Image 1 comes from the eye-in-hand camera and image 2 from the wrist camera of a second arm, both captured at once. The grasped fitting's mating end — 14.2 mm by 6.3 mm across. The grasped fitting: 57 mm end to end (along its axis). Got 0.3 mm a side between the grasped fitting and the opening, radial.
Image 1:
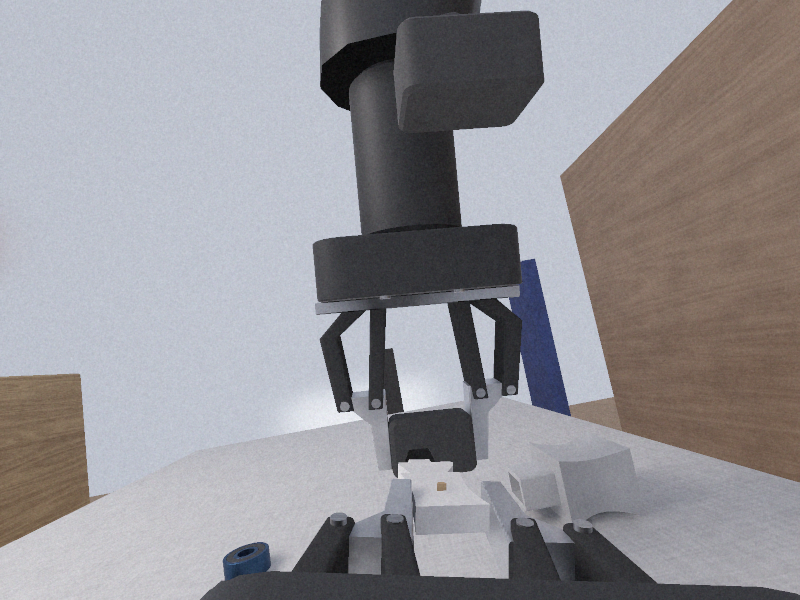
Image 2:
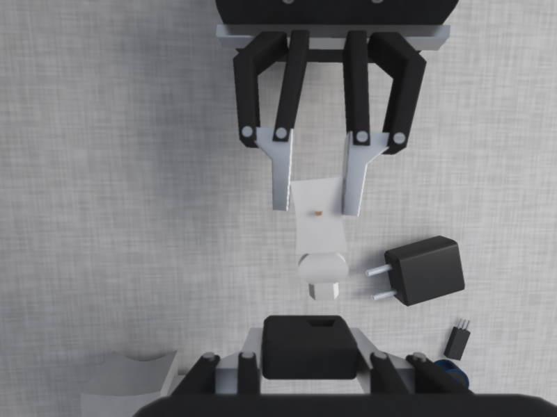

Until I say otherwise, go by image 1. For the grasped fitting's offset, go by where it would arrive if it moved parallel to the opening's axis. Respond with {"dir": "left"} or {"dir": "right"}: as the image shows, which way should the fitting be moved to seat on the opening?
{"dir": "right"}
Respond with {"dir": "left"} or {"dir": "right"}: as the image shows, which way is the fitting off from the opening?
{"dir": "left"}
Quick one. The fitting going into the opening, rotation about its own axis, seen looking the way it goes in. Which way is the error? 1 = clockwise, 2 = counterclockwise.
1
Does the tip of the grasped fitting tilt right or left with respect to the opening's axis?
Left
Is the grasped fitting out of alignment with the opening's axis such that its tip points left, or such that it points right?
Left
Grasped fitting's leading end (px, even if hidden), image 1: (418, 466)
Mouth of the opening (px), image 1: (419, 456)
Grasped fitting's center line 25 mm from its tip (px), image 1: (430, 485)
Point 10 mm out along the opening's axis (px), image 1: (421, 462)
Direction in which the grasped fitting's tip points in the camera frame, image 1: [-0.12, 0.10, 0.99]
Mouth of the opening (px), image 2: (321, 322)
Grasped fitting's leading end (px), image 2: (324, 297)
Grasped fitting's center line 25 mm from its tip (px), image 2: (320, 246)
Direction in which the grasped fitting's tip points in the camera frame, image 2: [0.09, 0.99, 0.09]
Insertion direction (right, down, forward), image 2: [0.00, 1.00, 0.09]
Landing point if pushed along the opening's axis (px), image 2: (324, 321)
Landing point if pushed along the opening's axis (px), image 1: (416, 458)
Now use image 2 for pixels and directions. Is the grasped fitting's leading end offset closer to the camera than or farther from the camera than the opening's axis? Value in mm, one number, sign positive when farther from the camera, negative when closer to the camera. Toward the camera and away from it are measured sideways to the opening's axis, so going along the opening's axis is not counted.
1
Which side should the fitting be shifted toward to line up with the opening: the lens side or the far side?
the lens side
